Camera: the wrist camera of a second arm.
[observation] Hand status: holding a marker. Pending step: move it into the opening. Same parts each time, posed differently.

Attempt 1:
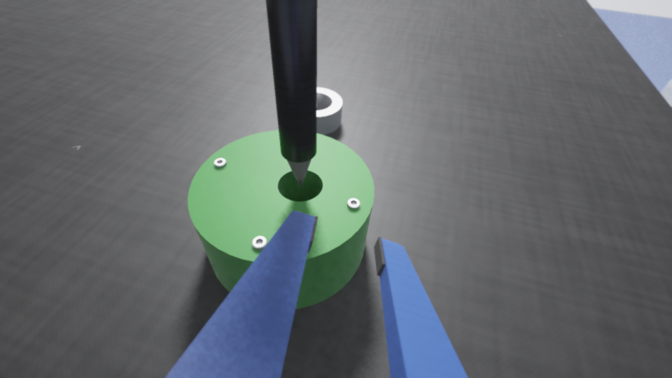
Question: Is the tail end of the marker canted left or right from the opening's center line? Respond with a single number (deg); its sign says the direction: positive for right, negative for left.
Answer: 0.0
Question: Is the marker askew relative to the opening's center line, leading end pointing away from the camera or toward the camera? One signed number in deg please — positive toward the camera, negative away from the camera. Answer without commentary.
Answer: 0.0
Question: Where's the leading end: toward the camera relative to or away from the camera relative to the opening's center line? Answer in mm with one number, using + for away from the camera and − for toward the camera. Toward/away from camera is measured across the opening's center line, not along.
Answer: 0.0
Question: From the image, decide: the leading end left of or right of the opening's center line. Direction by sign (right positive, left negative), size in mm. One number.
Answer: 0.0
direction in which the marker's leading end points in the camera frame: [-0.05, 0.69, 0.72]
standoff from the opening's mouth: 0.2 mm

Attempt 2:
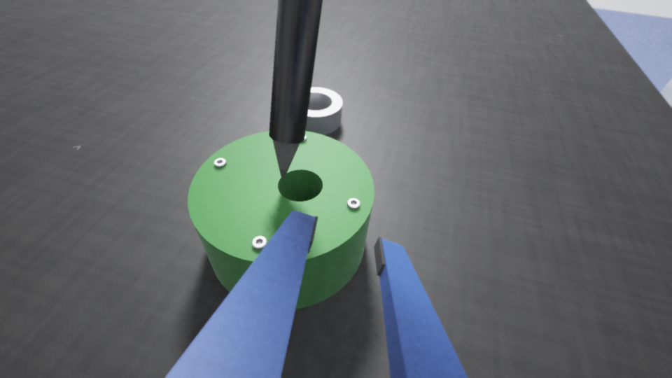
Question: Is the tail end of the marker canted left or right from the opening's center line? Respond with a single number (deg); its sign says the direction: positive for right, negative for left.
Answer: 9.2
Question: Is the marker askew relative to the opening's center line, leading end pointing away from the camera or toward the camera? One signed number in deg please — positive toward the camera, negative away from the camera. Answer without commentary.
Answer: 13.4
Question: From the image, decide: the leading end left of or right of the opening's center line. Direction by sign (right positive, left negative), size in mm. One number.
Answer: -7.5
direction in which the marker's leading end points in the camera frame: [-0.17, 0.84, 0.51]
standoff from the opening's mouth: 4.4 mm

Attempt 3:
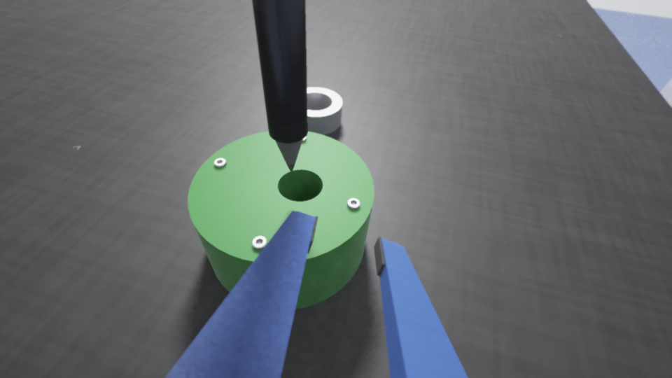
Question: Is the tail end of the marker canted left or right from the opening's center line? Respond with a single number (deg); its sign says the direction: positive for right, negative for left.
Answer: 0.0
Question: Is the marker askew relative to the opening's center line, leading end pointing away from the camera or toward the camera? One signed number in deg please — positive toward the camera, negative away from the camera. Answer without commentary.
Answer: 0.0
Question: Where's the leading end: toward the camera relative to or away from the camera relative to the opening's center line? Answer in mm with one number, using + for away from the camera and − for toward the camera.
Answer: -2.9
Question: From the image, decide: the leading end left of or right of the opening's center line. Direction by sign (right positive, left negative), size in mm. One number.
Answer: -3.5
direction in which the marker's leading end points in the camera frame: [-0.05, 0.69, 0.72]
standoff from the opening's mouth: 12.1 mm

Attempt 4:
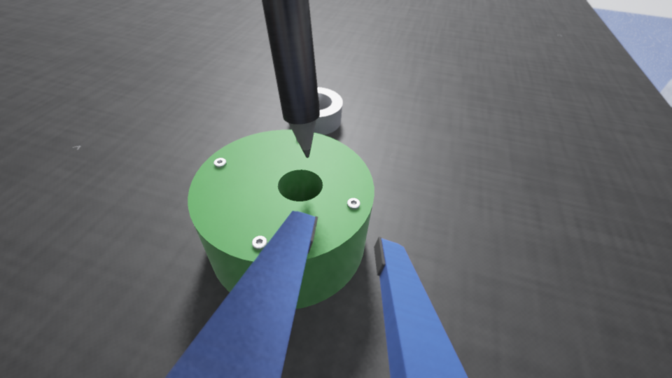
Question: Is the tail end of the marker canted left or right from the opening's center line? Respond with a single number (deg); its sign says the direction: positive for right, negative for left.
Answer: -5.5
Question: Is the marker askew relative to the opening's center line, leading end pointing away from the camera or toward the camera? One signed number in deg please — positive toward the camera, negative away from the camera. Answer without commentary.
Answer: 7.0
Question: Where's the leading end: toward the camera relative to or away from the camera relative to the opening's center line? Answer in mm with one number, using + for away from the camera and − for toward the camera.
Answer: 3.0
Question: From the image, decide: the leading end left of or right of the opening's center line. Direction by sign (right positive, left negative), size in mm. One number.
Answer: 3.6
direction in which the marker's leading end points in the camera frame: [0.06, 0.77, 0.64]
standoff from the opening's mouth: 13.7 mm

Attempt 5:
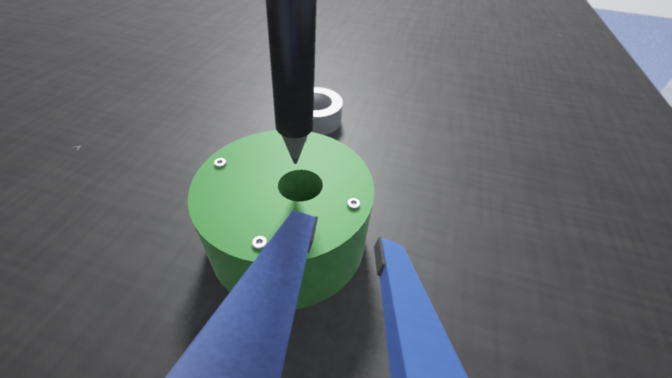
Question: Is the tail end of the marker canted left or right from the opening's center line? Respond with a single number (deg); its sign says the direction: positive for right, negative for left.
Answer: 1.4
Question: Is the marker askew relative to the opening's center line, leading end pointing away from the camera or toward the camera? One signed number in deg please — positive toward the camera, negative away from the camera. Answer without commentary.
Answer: -2.0
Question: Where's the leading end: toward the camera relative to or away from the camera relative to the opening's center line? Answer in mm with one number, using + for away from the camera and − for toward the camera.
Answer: 3.2
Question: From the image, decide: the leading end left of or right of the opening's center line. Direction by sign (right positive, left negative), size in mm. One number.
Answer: -1.7
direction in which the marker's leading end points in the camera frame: [-0.07, 0.67, 0.74]
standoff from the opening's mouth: 10.3 mm

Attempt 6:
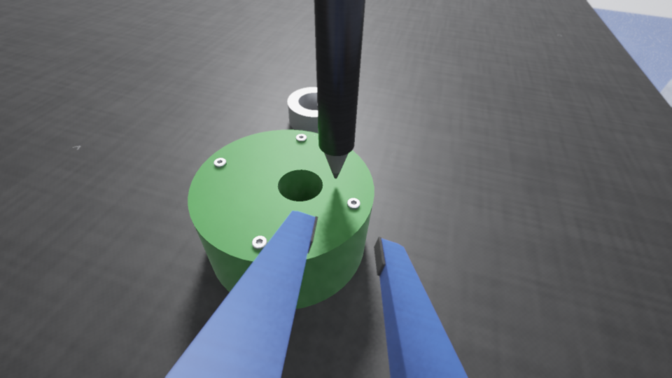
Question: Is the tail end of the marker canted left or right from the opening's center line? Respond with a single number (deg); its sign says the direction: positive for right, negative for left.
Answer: -1.7
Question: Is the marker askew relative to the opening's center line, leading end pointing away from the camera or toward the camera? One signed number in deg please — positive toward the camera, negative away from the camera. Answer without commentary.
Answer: -1.9
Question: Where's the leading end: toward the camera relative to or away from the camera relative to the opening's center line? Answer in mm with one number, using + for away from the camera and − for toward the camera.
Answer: 1.3
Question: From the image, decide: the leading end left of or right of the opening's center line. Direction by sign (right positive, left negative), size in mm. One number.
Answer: 15.8
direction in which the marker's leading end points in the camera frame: [-0.02, 0.67, 0.74]
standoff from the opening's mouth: 3.4 mm
